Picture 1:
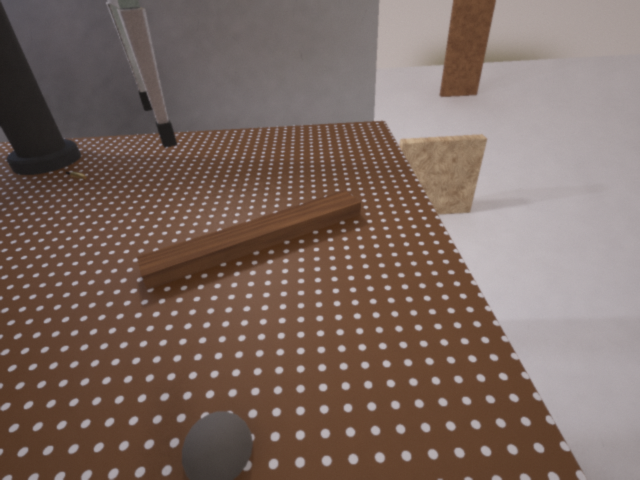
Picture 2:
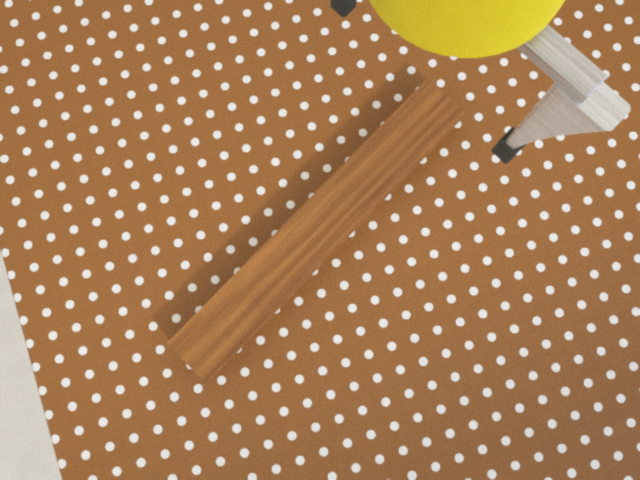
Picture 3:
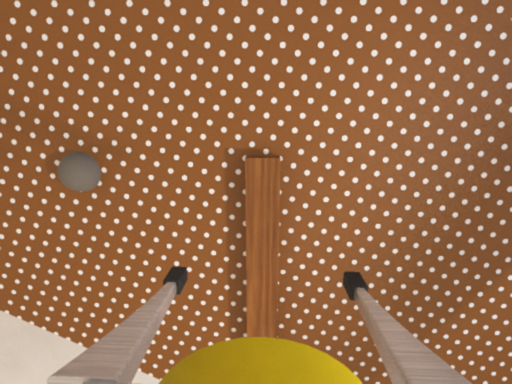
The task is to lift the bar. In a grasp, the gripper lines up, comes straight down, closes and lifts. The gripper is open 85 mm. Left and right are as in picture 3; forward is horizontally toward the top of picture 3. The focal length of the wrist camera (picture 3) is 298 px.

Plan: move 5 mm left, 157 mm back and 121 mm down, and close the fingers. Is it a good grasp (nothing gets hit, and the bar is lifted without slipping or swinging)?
Yes

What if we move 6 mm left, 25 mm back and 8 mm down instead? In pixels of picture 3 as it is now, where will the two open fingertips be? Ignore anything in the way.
[182, 304] and [325, 309]

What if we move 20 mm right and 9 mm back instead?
[223, 288] and [377, 293]
